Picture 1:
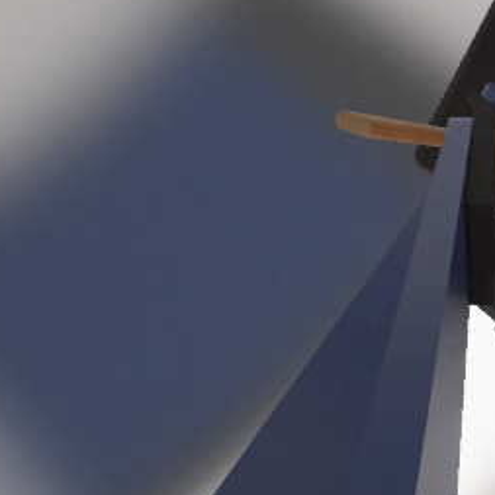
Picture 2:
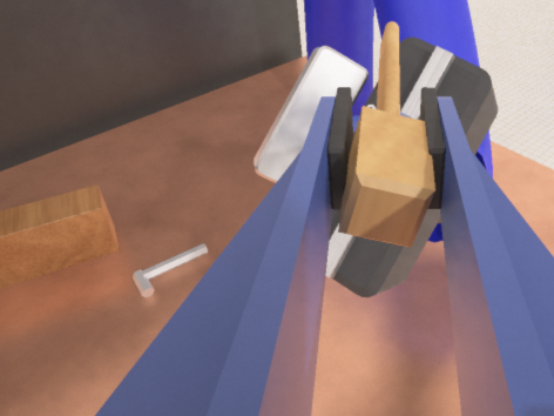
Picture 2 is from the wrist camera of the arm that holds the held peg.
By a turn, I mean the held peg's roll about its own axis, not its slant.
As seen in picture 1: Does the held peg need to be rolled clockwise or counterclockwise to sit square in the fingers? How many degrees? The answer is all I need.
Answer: Clockwise, 15 deg
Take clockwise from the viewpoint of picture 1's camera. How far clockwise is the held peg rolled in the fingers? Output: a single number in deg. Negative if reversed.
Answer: -15
